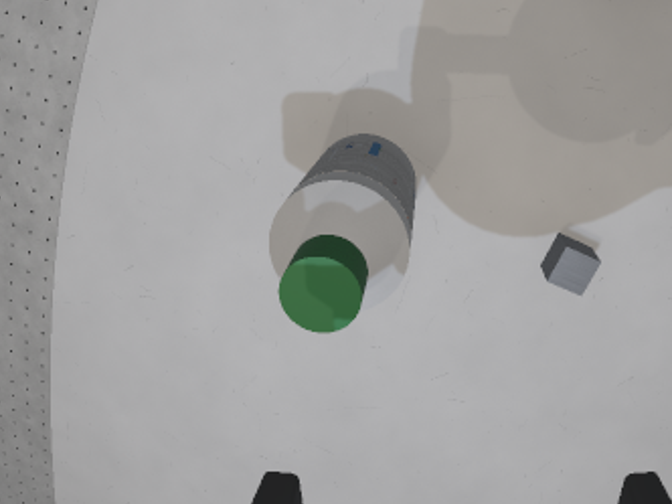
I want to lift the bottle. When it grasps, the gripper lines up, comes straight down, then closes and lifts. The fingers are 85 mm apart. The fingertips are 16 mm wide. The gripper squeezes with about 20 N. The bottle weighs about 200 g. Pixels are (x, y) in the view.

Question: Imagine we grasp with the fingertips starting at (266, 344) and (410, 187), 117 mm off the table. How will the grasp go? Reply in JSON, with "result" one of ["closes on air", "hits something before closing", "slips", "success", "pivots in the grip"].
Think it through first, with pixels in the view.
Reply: Way in: clear.
The fingers overlap it by 22 mm from their tips.
Width at the pads: 27 mm
Once gripped, the pads press on it head-on.
Weight: about 200 g
Center of mass: (350, 218), 1 mm horizontally from the middle of where it's gripped
The pads can hold that.
Answer: {"result": "success"}
